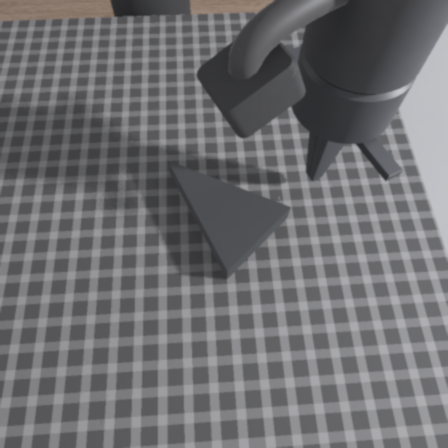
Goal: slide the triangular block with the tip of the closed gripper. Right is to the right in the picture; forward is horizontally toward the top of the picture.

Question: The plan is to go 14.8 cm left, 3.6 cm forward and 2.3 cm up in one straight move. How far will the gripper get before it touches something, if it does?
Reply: All the way
